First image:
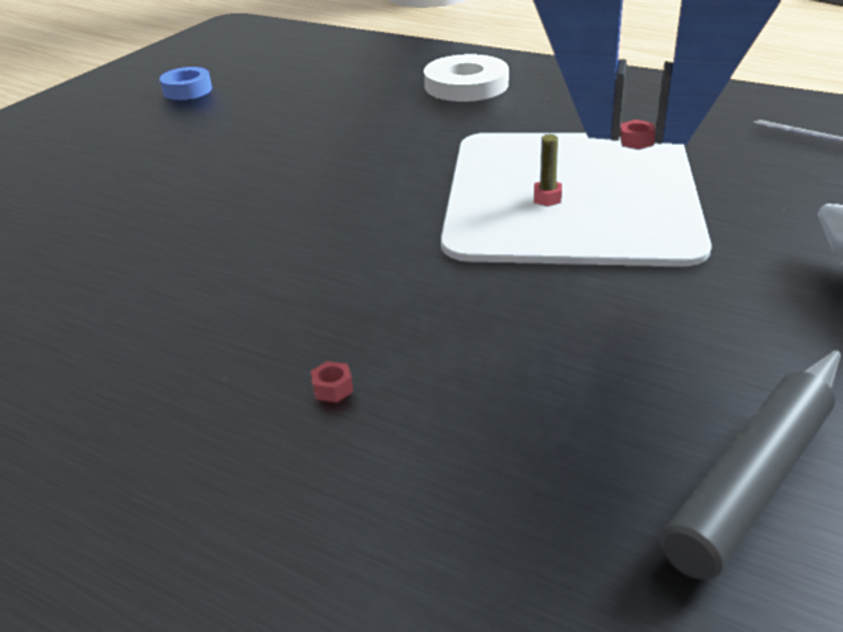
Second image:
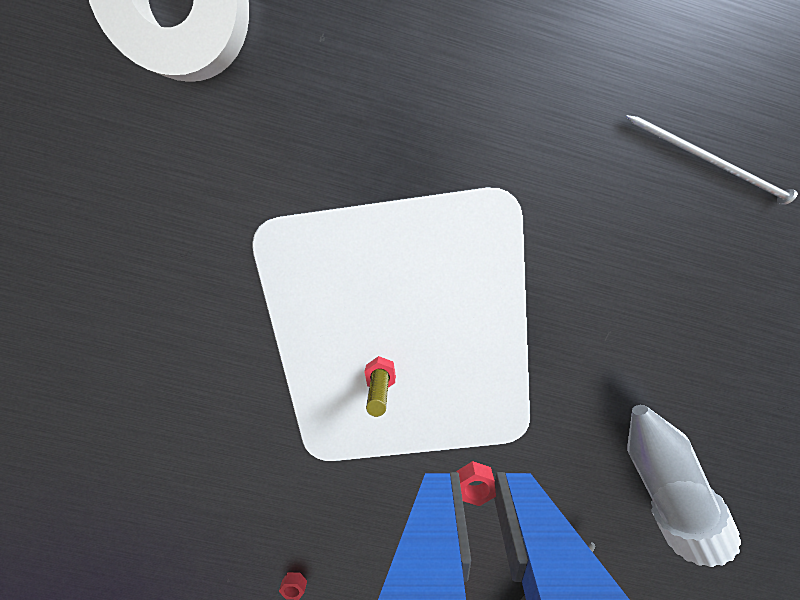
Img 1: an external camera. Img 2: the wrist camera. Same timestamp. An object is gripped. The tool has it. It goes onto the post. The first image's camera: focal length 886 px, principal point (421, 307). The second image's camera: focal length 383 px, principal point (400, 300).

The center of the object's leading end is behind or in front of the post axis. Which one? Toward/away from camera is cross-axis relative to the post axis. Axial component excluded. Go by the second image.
behind
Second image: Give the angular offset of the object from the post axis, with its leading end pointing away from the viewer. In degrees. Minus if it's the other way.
0
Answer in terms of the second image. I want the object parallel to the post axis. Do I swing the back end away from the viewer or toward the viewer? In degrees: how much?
0°
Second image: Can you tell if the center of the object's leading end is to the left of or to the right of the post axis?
right
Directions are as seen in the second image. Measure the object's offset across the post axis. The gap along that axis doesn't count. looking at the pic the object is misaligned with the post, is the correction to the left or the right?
to the left
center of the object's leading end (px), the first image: (636, 143)
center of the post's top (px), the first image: (549, 137)
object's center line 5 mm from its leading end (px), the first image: (638, 127)
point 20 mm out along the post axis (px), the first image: (551, 78)
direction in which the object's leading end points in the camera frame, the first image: [0.06, 0.82, 0.57]
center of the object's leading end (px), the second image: (474, 476)
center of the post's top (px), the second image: (375, 408)
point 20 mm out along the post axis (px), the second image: (369, 457)
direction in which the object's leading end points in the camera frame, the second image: [0.03, -0.32, 0.95]
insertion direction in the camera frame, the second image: [0.02, -0.32, 0.95]
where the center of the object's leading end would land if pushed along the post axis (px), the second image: (470, 457)
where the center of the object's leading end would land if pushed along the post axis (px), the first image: (634, 165)
